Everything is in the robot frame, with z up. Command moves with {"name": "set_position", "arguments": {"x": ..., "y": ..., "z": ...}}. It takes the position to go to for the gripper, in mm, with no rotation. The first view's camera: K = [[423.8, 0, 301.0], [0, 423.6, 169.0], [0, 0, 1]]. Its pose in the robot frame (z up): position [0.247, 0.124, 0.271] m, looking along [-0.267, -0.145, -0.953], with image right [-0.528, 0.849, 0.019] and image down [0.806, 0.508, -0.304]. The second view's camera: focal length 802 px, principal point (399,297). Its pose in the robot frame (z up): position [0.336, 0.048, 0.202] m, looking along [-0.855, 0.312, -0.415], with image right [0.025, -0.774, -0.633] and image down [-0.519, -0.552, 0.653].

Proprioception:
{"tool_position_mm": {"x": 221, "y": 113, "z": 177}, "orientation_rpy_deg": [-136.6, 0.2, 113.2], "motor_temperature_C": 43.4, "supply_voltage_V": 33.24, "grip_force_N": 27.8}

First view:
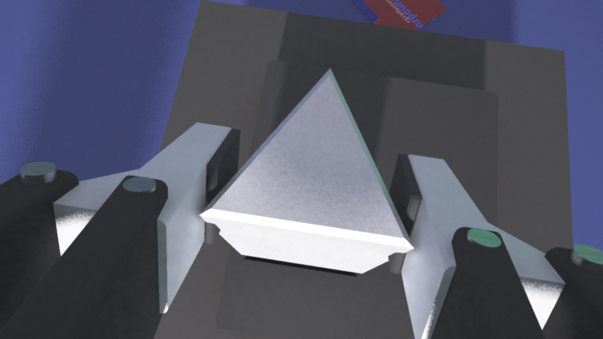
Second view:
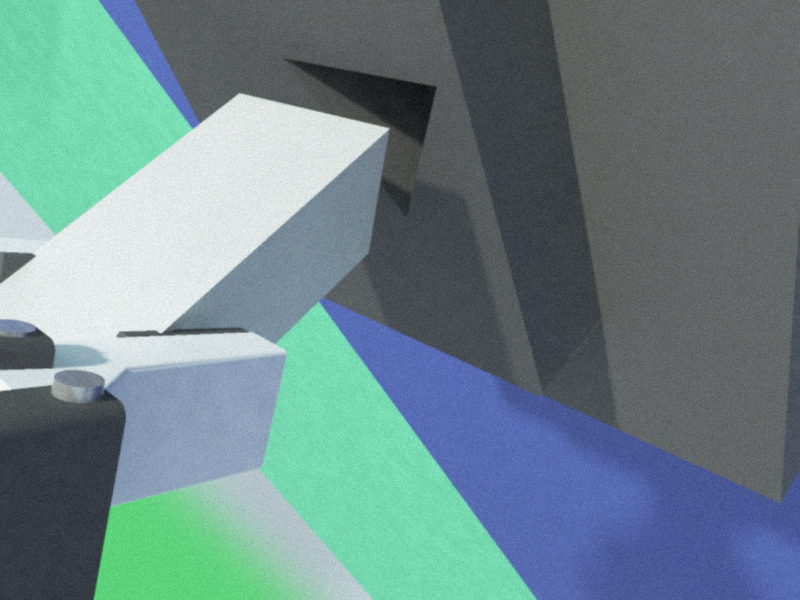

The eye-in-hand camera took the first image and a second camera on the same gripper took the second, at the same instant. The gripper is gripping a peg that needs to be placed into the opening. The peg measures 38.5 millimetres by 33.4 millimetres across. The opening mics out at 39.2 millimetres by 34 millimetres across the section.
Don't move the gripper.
{"name": "set_position", "arguments": {"x": 221, "y": 113, "z": 177}}

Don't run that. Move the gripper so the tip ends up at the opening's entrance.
{"name": "set_position", "arguments": {"x": 221, "y": 113, "z": 166}}
